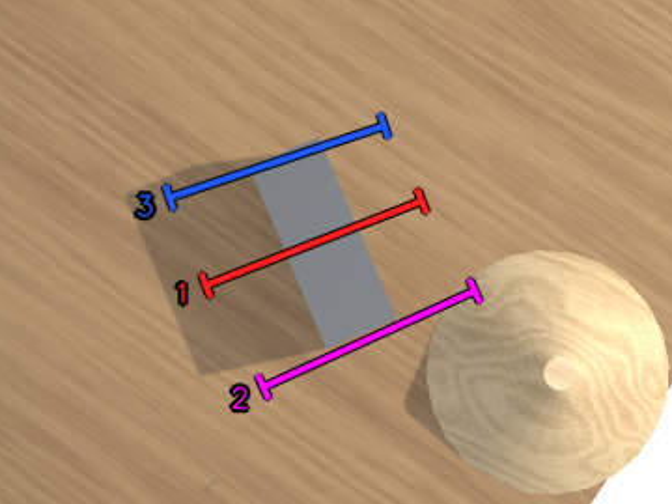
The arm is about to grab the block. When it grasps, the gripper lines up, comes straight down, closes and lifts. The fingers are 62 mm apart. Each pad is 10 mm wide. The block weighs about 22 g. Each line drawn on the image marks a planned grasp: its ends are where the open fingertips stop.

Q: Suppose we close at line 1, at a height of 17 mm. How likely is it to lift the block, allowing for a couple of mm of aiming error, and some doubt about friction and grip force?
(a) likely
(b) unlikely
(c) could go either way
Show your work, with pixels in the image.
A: Open fingertips: [205, 285] and [421, 201]
Way in: clear.
The fingers overlap it by 6 mm from their tips.
Width at the pads: 19 mm
Once gripped, the pads press on it head-on.
Weight: about 22 g
Center of mass: [323, 244], 1 mm horizontally from the middle of where it's gripped
The pads can hold that.
Answer: a
